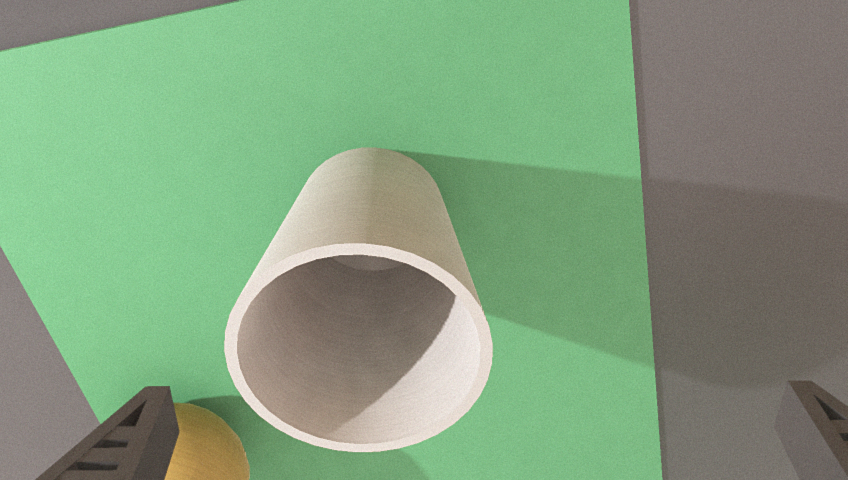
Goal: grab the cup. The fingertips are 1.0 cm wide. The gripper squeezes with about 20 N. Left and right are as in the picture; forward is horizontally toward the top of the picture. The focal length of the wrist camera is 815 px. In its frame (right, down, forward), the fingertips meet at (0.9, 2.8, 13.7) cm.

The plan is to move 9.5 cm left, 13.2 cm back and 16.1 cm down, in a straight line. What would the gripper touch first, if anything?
The cup

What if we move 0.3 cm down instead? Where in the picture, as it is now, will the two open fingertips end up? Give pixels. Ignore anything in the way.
(179, 395) and (773, 390)

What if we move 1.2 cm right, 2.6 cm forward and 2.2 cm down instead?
(250, 209) and (833, 205)

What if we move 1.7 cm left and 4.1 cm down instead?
(144, 272) and (627, 268)
